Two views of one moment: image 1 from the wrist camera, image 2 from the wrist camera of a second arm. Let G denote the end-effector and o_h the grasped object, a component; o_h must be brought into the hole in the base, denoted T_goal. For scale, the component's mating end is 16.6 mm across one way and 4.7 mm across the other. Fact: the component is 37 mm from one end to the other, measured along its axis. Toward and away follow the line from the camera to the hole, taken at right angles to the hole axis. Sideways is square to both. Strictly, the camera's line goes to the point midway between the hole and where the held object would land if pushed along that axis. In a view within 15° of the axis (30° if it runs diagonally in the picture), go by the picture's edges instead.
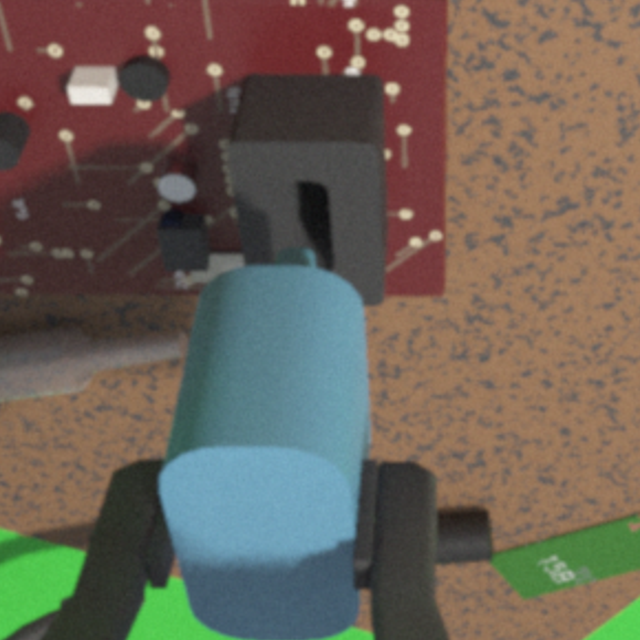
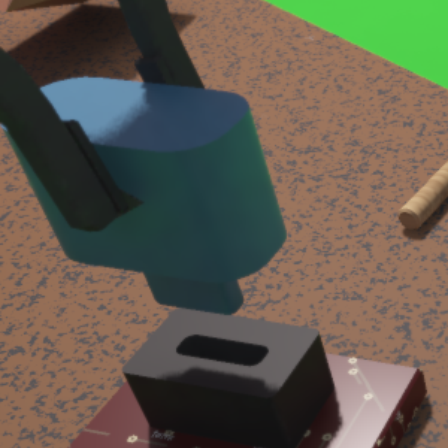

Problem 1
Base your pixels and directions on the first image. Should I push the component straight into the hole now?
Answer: Yes. It's lined up and straight, so slide it straight in.
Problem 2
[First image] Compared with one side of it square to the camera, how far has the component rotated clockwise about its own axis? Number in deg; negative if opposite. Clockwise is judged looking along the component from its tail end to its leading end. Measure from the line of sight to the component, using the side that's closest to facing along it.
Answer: -9
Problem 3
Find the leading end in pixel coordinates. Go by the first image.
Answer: (300, 290)
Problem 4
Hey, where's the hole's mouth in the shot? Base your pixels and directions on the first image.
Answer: (310, 229)
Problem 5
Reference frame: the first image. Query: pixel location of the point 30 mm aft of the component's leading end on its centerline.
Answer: (273, 494)
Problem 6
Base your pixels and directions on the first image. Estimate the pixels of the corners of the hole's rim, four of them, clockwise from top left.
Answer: (283, 181), (328, 181), (335, 274), (293, 274)
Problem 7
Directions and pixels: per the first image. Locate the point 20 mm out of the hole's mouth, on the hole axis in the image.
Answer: (295, 343)
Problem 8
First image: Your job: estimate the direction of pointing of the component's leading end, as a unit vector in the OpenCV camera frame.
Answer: [0.00, -0.63, 0.77]
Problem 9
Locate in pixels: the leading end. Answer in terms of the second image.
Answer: (200, 302)
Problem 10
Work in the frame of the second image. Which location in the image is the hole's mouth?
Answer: (222, 350)
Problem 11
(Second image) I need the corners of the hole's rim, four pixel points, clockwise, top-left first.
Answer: (188, 333), (272, 347), (257, 367), (171, 353)
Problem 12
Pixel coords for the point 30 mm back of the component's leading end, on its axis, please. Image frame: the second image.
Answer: (141, 153)
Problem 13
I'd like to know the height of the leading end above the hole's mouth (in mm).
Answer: 11.6 mm
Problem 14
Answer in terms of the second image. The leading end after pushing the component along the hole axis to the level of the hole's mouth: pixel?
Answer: (219, 350)
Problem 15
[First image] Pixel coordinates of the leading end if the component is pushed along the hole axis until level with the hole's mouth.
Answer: (308, 227)
